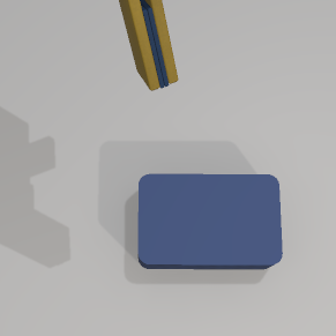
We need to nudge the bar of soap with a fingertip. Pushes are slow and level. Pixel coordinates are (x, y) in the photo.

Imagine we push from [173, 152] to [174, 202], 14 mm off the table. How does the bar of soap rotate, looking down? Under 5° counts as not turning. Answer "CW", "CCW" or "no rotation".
CCW
